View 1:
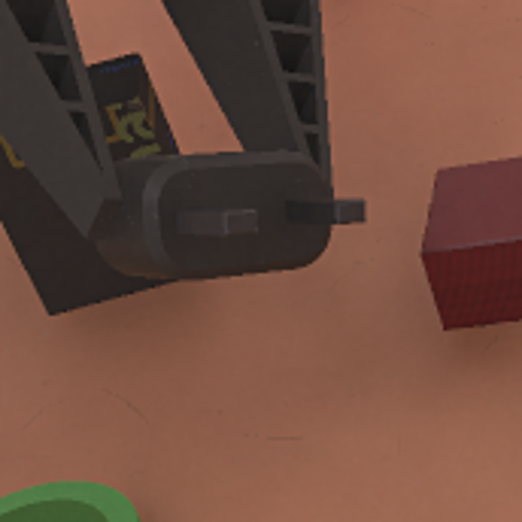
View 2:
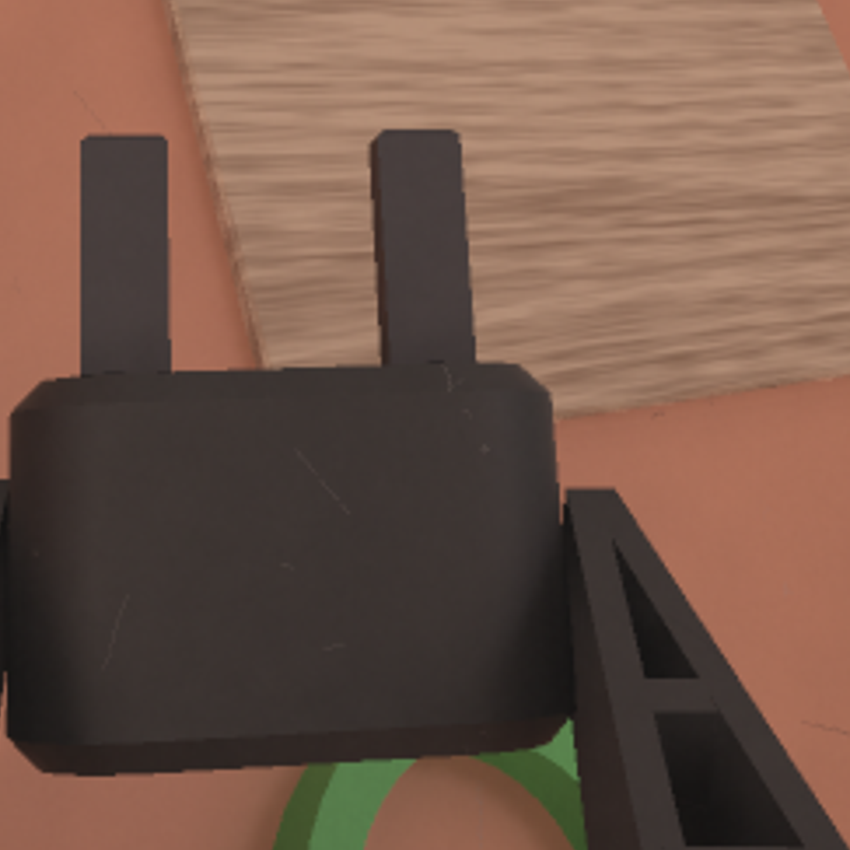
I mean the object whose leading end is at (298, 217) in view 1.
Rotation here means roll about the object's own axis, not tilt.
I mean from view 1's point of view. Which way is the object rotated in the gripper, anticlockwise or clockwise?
anticlockwise
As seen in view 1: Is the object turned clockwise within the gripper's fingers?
no
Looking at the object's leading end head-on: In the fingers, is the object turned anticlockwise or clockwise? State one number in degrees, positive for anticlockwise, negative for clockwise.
7
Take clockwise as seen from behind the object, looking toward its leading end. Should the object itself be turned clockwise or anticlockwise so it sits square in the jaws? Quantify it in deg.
7° anticlockwise
